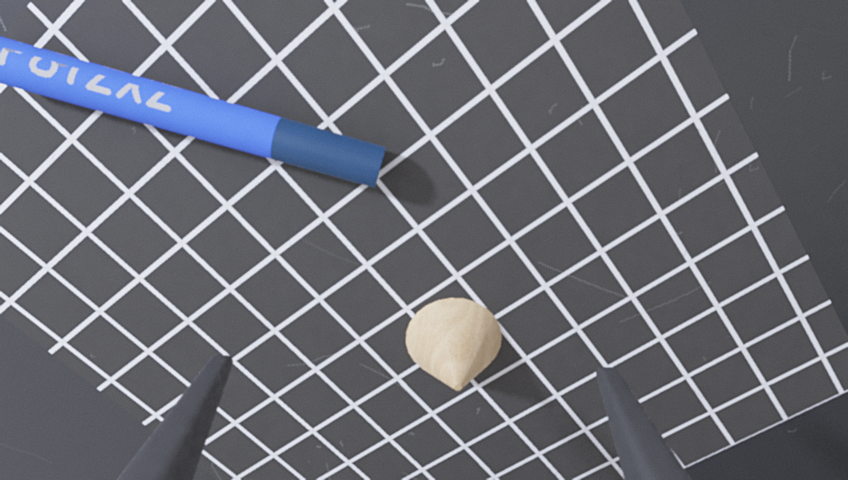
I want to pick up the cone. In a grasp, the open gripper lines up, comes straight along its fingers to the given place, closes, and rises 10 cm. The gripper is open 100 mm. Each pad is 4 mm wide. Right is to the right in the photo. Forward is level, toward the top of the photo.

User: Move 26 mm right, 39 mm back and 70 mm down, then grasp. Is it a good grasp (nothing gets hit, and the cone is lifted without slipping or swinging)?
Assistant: No

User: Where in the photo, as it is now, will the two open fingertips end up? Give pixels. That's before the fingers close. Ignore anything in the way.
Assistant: (364, 331) and (591, 338)

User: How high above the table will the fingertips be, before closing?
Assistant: 13 mm

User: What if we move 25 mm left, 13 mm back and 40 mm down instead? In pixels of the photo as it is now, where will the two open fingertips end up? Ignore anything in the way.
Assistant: (209, 317) and (485, 326)

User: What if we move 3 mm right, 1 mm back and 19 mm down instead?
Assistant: (263, 322) and (584, 332)

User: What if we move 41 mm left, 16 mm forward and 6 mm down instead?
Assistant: (81, 296) and (447, 307)
